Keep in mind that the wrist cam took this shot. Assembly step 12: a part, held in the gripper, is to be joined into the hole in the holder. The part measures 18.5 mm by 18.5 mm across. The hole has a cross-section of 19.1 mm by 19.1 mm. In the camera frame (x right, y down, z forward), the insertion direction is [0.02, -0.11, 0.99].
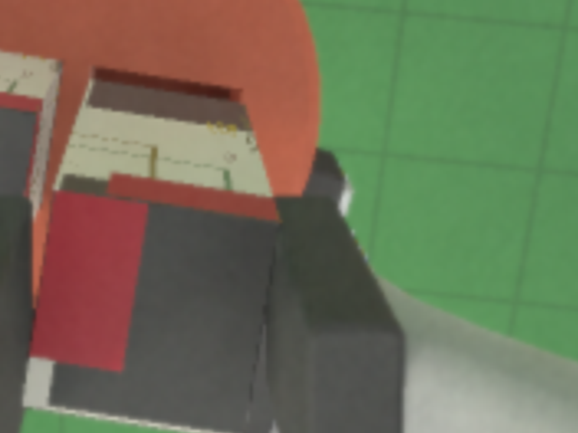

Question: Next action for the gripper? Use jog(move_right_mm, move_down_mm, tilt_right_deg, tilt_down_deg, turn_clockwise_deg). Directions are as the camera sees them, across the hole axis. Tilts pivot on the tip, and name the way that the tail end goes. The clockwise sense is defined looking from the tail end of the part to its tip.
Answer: jog(-0.1, 0.1, 0, 0, 0)
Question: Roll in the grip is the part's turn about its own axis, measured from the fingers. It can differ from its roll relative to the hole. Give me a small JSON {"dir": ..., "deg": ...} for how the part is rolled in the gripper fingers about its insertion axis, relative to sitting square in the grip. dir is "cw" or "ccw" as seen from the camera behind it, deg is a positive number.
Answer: {"dir": "cw", "deg": 9.0}
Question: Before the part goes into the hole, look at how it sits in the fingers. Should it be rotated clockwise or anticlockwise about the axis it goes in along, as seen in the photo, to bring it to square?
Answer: It should be rotated anticlockwise.
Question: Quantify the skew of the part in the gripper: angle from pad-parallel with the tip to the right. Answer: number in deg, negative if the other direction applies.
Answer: 0.4
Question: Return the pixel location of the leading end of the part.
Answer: [155, 167]
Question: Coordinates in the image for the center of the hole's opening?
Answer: [154, 152]
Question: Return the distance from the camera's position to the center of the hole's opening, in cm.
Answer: 20.8 cm
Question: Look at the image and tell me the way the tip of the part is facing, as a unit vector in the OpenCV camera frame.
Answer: [0.02, -0.11, 0.99]
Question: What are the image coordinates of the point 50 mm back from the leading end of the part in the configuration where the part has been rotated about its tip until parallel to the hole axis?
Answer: [153, 273]
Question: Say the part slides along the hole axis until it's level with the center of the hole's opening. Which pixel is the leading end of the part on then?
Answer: [155, 151]
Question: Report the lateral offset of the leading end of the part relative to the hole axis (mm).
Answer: 0.2 mm
